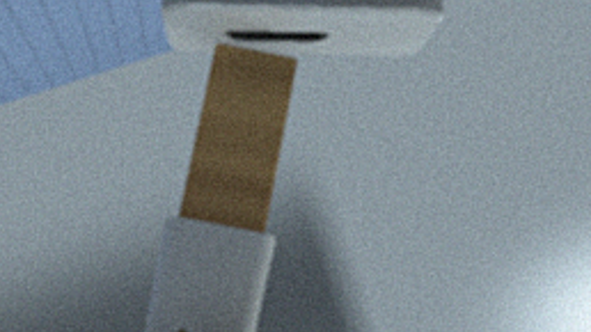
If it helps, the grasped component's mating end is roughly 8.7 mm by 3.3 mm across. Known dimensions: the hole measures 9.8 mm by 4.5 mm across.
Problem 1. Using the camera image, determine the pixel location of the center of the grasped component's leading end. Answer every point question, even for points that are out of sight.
(256, 54)
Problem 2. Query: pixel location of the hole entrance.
(276, 36)
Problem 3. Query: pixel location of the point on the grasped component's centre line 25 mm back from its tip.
(206, 299)
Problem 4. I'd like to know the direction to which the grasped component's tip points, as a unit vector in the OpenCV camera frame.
[0.18, -0.91, 0.39]
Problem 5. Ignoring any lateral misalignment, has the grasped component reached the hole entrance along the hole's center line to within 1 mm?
Yes
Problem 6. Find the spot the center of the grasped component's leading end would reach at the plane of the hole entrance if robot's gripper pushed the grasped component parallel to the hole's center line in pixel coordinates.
(256, 45)
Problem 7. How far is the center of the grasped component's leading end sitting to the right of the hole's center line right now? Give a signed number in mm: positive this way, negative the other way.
-2.0
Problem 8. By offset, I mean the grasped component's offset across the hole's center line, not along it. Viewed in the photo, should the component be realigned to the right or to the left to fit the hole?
Right
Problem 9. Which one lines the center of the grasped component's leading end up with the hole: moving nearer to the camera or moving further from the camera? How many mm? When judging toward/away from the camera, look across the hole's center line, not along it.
Nearer, 4.9 mm
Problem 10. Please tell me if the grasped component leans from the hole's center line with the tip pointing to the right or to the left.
Right
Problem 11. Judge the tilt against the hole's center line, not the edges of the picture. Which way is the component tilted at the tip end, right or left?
Right
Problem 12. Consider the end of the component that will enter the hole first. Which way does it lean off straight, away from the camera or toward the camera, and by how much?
Away from the camera, 5°
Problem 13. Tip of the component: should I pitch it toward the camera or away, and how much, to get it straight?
Toward, 5°
